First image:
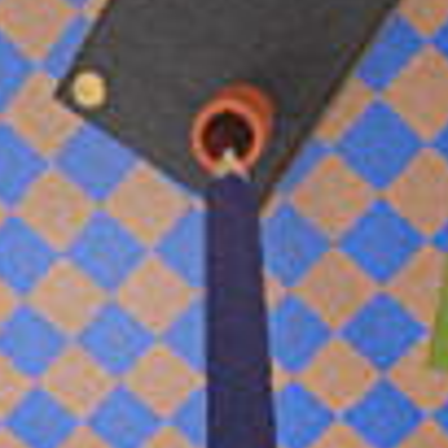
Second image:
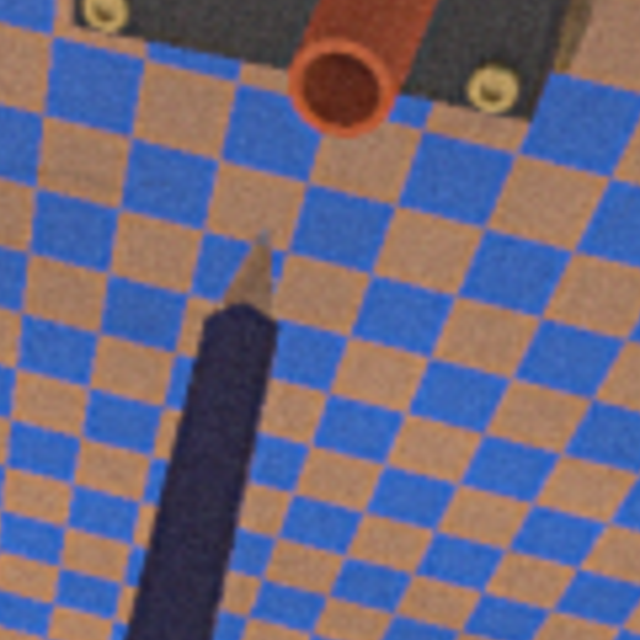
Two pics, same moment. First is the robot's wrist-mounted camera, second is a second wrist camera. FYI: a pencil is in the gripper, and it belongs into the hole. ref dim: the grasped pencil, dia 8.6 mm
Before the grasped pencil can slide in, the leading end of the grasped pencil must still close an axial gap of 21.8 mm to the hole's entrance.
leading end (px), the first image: (229, 152)
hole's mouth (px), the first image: (227, 137)
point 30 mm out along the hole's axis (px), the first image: (212, 159)
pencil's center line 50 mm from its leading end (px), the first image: (235, 300)
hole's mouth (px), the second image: (340, 90)
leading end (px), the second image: (265, 231)
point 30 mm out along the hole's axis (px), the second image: (248, 306)
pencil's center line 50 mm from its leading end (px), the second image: (187, 565)
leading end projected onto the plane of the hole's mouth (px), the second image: (332, 75)
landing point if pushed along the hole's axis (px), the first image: (238, 137)

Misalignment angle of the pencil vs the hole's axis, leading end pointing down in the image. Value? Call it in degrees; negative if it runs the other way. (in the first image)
-15

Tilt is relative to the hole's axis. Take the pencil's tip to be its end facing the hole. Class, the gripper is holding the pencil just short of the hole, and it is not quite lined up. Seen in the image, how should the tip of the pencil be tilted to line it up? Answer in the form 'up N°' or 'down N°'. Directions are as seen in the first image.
down 15°

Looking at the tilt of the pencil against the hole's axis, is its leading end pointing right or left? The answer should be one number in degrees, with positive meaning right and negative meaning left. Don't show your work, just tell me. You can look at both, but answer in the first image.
-5
